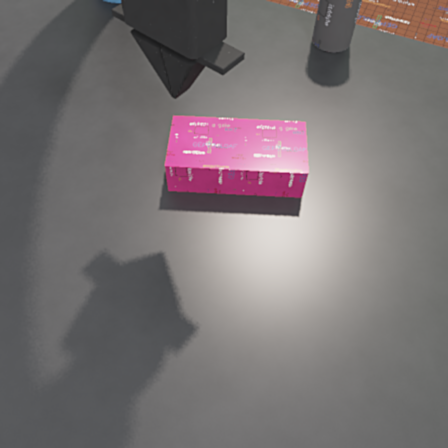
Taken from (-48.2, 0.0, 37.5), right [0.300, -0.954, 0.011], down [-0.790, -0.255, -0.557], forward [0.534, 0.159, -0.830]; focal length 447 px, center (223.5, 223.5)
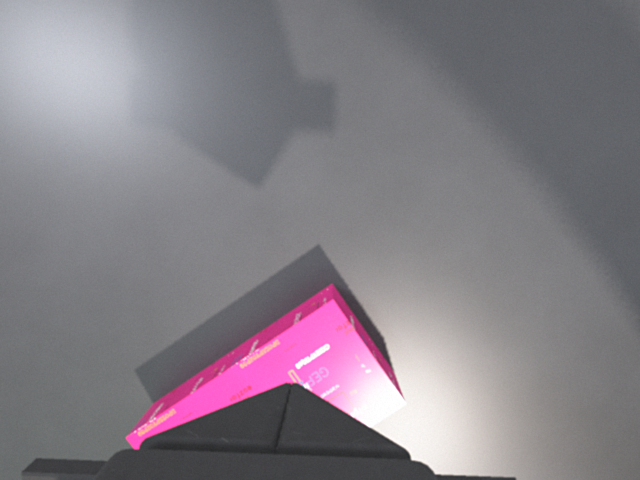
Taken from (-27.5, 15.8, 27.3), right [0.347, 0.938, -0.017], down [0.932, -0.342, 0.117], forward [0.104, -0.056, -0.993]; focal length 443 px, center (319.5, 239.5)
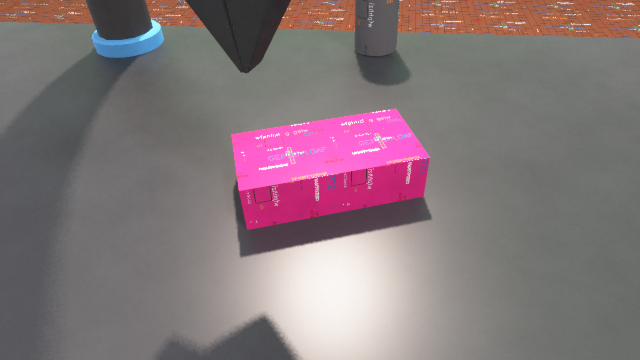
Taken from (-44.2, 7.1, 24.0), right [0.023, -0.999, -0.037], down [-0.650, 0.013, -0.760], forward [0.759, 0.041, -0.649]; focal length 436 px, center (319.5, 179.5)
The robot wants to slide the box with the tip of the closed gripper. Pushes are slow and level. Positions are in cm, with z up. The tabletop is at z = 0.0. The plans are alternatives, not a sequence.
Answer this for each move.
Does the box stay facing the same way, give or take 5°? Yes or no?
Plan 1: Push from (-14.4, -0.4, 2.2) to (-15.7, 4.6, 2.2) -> Yes
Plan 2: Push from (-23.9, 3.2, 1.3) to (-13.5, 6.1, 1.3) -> No
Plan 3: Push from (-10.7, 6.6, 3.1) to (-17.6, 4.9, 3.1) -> No
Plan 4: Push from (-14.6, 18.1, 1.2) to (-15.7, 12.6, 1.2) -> Yes
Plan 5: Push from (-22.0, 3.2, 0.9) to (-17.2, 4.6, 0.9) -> No
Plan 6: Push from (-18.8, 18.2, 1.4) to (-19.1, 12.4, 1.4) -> No
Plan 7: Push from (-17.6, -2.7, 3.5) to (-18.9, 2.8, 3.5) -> No
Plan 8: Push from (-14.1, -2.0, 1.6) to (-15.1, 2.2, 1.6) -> Yes
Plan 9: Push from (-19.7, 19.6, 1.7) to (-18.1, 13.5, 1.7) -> Yes
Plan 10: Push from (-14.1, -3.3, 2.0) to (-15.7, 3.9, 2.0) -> Yes
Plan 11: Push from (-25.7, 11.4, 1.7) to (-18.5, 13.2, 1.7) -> No
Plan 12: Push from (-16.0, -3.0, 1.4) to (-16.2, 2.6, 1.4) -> Yes
